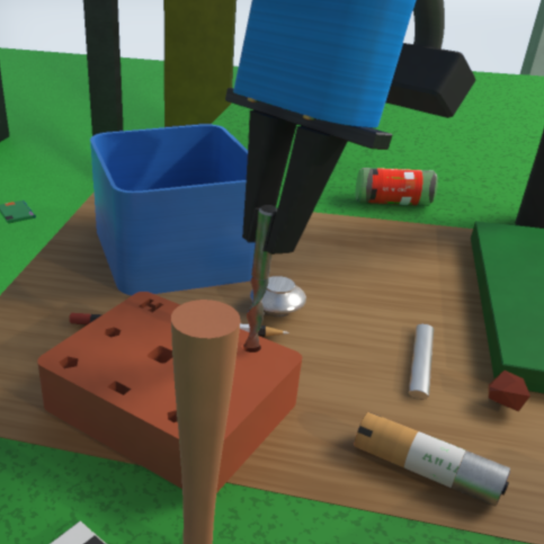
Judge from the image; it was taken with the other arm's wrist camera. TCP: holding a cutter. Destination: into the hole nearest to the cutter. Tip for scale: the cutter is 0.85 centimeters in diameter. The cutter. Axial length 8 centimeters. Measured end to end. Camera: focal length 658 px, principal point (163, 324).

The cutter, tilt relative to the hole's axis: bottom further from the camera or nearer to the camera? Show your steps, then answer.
If it were straight, the cutter would be seen about 54° from end-on
It's seen about 48° from end-on
Its back end leans 54 - 48 = 6° nearer to the camera, so its bottom points further from the camera
=> Further

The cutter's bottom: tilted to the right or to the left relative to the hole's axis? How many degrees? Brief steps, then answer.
Bottom at (251, 345)
50 mm back along its center line: (261, 265)
If it were straight, that would be at (258, 259)
The difference has a component of 3.5 px to the right
At about 2.17 px/mm, that's 3.5 / 2.17 = 1.6 mm
Its back end leans asin(1.6 / 50) = 2° that way, so its bottom points to the left
=> 2° left

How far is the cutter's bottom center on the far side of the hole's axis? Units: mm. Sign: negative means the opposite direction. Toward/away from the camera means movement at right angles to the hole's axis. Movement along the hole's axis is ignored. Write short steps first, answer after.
Bottom at (251, 345), hole at (251, 346)
Gap along the axis ≈ 3.3 mm
Pushed straight in, it lands at (250, 350)
Its miss has a component of 3.8 px nearer to the camera
Scale that way ≈ 1.14 px/mm
Offset = 3.8 / 1.14 = 3.3 mm
=> -3.3
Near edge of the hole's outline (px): (251, 352)
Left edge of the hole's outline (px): (242, 346)
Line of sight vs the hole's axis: 54°
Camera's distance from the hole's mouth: 34.5 cm
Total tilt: 6°
